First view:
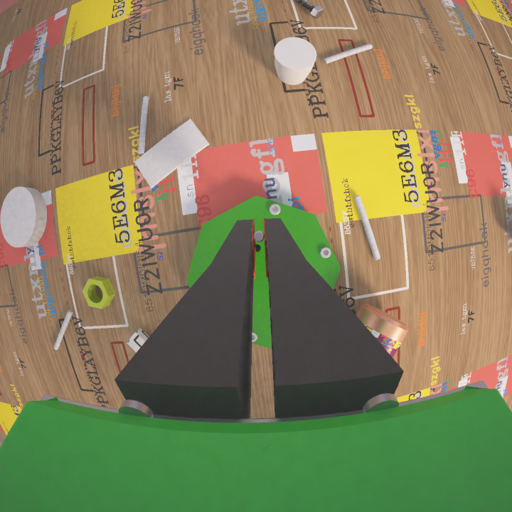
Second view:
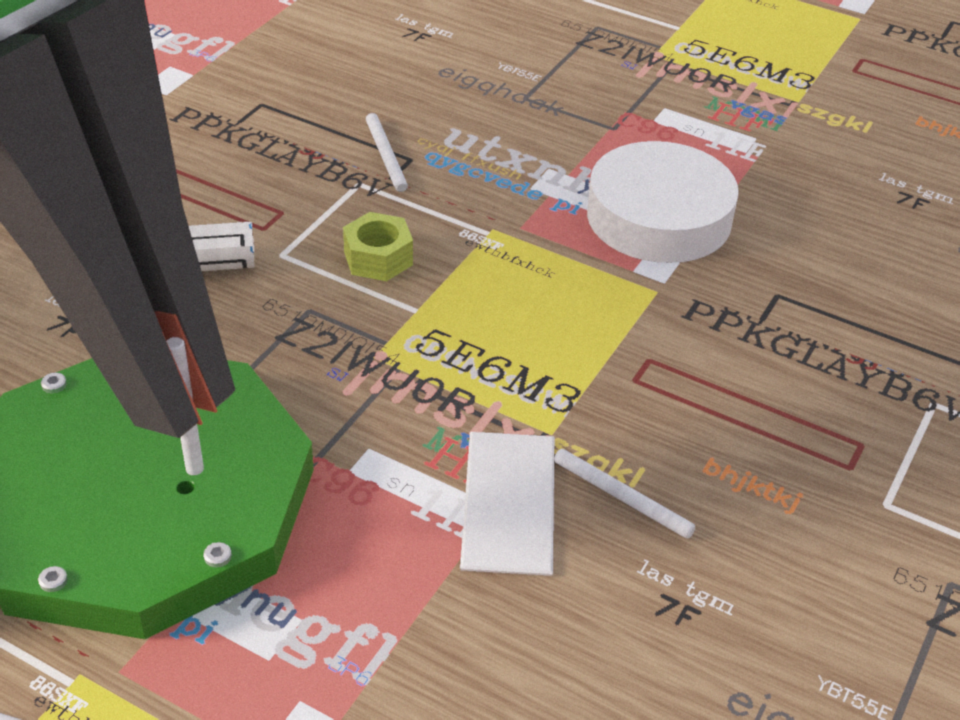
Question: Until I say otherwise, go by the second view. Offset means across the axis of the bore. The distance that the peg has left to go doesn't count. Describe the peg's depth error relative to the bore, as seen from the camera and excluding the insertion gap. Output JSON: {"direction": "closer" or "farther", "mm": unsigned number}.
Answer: {"direction": "closer", "mm": 8}
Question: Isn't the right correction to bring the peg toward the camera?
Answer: No
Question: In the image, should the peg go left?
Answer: Yes
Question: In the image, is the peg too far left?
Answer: No
